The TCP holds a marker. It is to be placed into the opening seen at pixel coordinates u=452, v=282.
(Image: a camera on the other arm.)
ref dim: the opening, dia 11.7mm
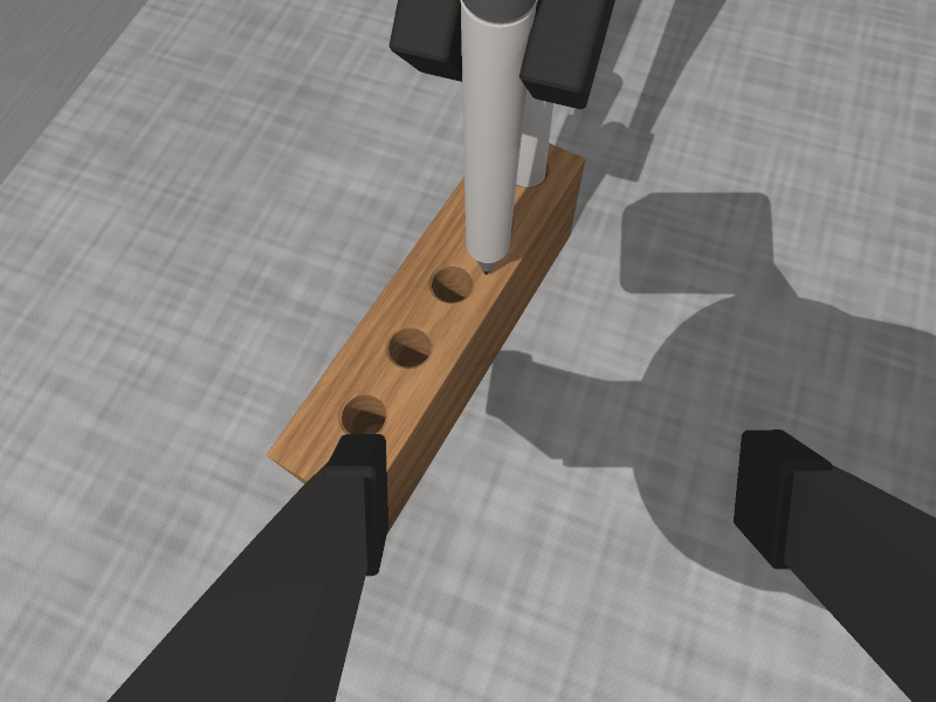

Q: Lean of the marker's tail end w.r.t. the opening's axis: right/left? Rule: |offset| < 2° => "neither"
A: neither

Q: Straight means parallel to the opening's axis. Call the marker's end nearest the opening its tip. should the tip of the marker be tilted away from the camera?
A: no

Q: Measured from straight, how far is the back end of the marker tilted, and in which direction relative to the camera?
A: 4°, toward the camera

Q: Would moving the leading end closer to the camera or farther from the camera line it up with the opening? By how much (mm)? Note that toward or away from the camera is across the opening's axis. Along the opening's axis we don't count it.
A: closer, 0.1 mm
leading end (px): (486, 273)
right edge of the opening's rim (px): (472, 281)
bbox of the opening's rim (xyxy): [431, 265, 472, 300]
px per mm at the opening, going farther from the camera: 3.1
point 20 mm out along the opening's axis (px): (447, 244)
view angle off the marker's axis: 26°
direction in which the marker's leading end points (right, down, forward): [0.00, 0.32, 0.95]
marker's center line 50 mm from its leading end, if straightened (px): (484, 151)
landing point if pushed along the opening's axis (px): (486, 280)
